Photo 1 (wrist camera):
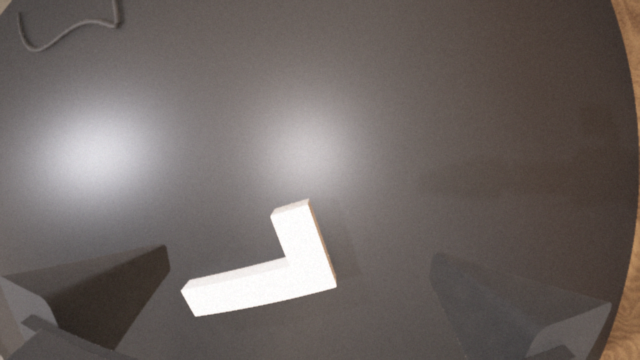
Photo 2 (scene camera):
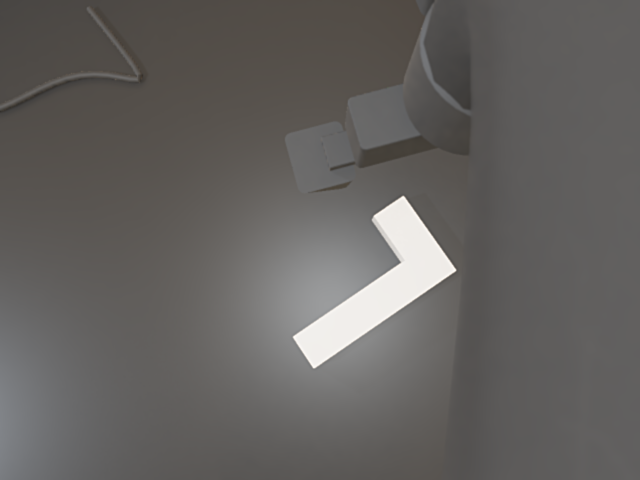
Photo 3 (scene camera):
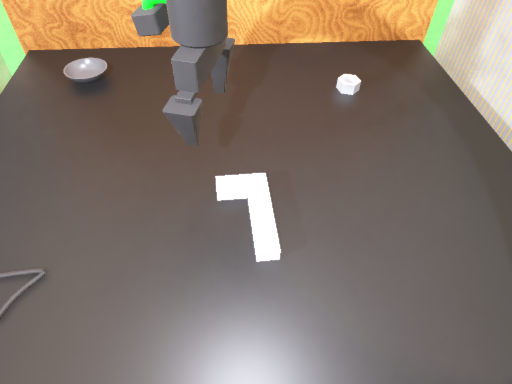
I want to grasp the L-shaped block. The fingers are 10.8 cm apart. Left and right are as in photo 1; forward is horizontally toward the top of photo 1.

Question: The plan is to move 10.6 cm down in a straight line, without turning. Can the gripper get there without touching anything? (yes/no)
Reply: yes
